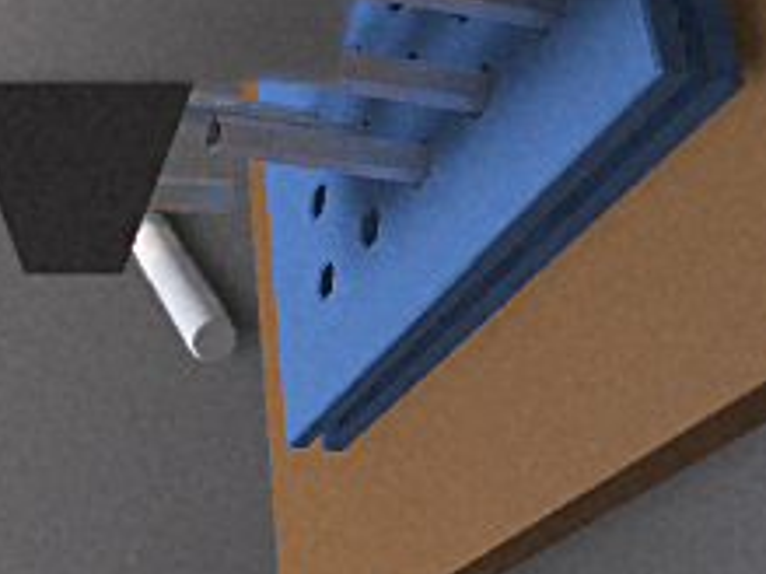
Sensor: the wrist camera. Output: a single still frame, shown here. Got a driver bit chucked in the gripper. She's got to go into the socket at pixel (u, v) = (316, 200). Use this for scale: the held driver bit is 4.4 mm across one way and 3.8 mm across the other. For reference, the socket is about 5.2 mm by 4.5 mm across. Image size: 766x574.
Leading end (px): [234, 196]
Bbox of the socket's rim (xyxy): [309, 182, 324, 218]
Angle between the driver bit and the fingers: 84°
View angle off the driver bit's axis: 77°
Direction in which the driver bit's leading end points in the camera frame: [0.99, 0.02, 0.11]
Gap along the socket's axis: 13.3 mm
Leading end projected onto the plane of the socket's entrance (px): [330, 209]
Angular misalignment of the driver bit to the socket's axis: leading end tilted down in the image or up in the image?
Up
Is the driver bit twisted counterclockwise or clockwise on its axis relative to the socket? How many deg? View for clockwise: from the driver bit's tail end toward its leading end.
Unclear from this view: probably between 23° clockwise and 24° counterclockwise. I'd look again from closer, or from another side.
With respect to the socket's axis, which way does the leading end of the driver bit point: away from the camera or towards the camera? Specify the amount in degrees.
Towards, 6°
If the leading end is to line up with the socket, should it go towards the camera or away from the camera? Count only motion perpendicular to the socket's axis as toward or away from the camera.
Away
